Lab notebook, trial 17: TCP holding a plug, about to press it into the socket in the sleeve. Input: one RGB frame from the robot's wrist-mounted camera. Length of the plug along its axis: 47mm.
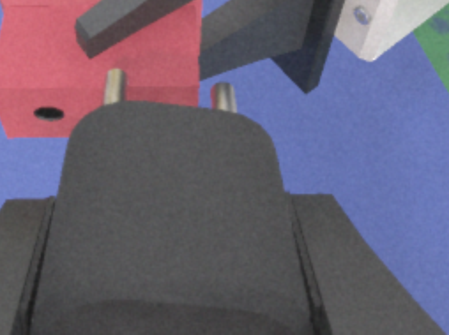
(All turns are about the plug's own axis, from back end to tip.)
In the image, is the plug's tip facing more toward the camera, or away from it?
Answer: Away
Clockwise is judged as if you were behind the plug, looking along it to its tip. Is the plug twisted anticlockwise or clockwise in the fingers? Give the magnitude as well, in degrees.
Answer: Clockwise, 9°
